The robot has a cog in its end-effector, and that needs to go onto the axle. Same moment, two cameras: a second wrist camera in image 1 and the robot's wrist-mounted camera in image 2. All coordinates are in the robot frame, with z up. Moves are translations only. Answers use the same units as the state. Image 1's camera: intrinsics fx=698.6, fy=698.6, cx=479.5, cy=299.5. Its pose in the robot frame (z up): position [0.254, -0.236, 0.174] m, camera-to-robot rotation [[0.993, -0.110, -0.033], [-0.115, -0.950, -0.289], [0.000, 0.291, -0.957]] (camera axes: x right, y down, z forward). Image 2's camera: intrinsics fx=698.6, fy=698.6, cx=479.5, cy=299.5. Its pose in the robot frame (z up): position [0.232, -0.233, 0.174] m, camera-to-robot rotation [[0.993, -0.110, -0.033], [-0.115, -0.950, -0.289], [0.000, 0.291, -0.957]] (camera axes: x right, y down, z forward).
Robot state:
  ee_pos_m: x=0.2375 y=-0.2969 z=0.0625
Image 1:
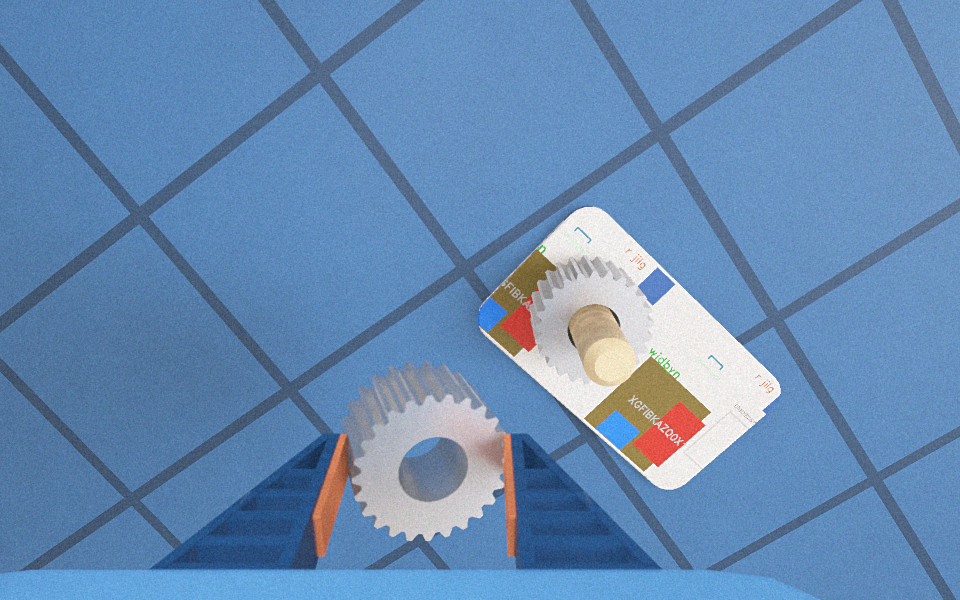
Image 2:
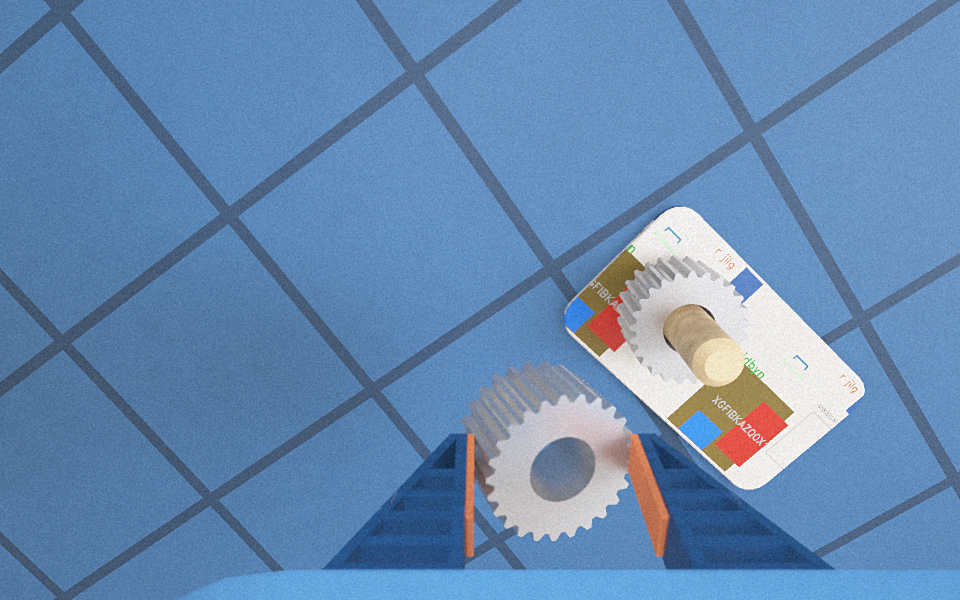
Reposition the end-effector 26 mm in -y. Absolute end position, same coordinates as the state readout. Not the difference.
x=0.2375 y=-0.3229 z=0.0625
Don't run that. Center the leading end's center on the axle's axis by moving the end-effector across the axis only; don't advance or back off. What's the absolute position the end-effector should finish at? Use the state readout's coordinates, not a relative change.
x=0.2782 y=-0.2923 z=0.0625
